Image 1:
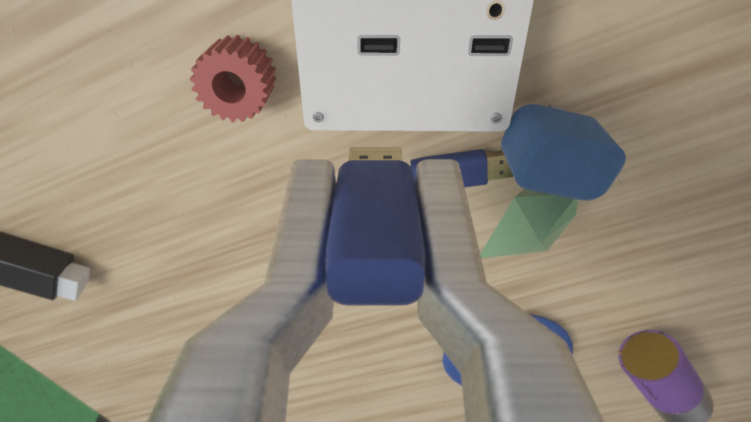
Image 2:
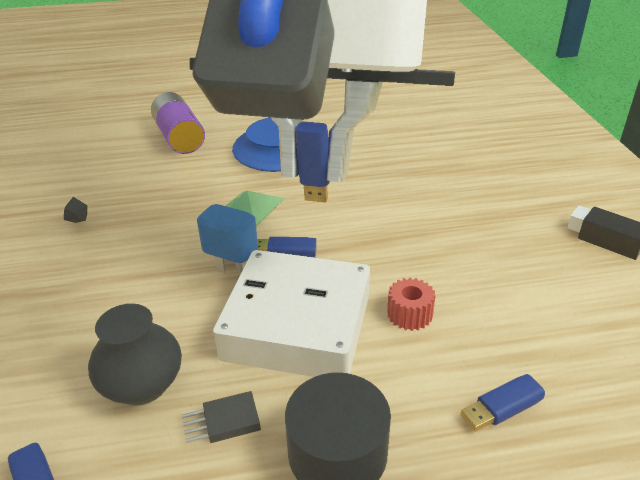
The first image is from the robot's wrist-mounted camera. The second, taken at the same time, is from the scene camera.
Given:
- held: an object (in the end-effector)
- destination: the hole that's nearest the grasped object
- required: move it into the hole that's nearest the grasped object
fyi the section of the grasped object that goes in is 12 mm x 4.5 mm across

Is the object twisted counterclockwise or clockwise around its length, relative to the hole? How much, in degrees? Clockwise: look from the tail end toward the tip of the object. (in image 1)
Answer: 0°
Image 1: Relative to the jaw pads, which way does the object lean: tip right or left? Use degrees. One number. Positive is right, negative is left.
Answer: 0
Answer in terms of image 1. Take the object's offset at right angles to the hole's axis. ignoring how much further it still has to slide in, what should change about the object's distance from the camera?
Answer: make it closer
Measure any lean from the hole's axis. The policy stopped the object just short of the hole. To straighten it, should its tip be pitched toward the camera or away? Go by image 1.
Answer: Its tip should be pitched toward the camera.
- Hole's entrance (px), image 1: (378, 45)
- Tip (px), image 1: (375, 155)
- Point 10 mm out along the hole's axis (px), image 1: (378, 54)
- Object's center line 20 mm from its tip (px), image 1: (375, 199)
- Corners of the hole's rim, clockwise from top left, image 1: (360, 37), (397, 37), (397, 52), (360, 52)
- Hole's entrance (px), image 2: (315, 292)
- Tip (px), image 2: (316, 199)
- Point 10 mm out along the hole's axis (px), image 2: (315, 279)
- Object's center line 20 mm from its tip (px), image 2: (314, 168)
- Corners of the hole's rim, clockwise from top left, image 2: (306, 288), (326, 291), (325, 297), (304, 294)
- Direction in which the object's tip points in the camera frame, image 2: [0.05, 0.75, 0.66]
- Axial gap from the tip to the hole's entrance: 61.4 mm
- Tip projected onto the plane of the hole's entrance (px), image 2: (318, 284)
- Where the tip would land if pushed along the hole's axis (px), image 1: (378, 67)
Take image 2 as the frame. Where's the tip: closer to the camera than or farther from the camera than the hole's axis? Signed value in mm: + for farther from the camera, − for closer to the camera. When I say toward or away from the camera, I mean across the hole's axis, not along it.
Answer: 7.0
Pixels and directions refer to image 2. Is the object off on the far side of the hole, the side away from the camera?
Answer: Yes
